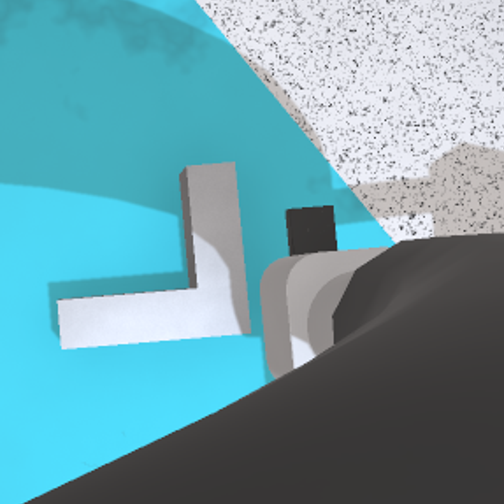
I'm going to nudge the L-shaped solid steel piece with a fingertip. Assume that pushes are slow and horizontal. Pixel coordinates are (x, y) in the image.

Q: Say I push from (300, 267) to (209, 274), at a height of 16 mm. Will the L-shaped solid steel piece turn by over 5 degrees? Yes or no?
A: No
